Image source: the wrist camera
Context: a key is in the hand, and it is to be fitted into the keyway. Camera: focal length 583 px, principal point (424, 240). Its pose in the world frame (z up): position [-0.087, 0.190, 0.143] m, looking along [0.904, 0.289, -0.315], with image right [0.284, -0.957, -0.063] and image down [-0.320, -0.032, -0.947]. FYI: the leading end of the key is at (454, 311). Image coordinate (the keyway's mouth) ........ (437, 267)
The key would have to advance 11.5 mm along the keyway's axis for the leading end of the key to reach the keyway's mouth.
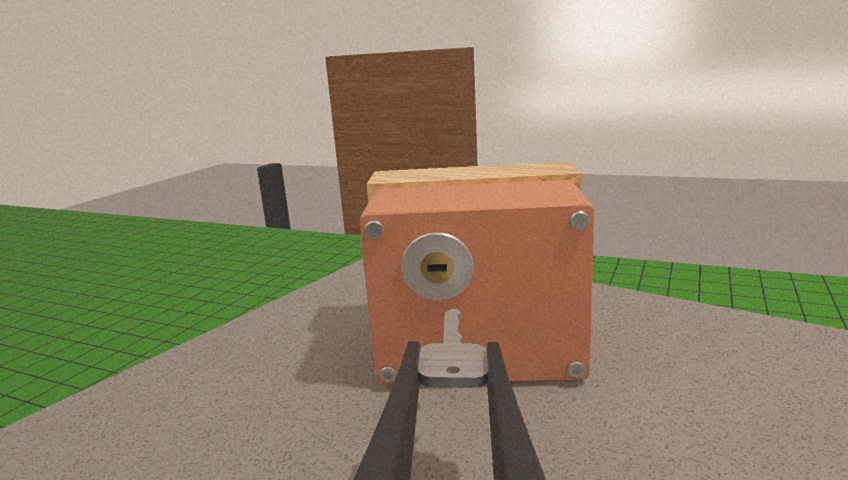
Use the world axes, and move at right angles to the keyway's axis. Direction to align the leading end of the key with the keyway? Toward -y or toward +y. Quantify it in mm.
5.5 mm +y
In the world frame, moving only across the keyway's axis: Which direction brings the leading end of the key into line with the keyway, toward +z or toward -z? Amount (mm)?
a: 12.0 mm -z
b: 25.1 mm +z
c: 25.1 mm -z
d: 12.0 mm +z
d
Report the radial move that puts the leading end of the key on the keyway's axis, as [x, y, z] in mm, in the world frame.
[-1.3, 5.5, 12.0]
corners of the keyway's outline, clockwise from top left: (427, 264), (446, 263), (447, 271), (427, 272)
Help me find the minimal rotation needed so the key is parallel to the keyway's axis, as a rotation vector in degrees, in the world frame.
[0, -1, 0]
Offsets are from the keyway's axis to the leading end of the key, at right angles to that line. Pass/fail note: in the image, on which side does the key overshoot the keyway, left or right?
Right
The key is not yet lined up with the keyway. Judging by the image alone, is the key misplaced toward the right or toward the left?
Toward the right
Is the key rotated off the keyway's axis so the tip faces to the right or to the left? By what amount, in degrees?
0°
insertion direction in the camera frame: [0.06, -0.32, 0.95]
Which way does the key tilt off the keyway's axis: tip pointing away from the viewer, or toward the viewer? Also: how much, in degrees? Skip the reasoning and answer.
1° away
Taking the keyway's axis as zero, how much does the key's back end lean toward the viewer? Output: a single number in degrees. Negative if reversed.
1
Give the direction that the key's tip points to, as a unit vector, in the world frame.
[0.97, 0.23, -0.02]
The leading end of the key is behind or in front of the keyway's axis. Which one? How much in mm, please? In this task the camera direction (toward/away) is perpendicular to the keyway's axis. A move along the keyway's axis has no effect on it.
11.4 mm behind
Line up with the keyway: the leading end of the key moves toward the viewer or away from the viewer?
toward
